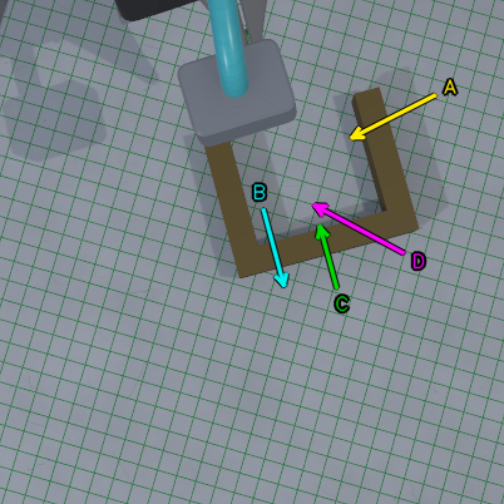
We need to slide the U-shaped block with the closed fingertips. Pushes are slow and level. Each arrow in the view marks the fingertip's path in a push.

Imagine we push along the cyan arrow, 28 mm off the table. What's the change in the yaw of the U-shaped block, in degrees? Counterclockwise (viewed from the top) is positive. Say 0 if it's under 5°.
18
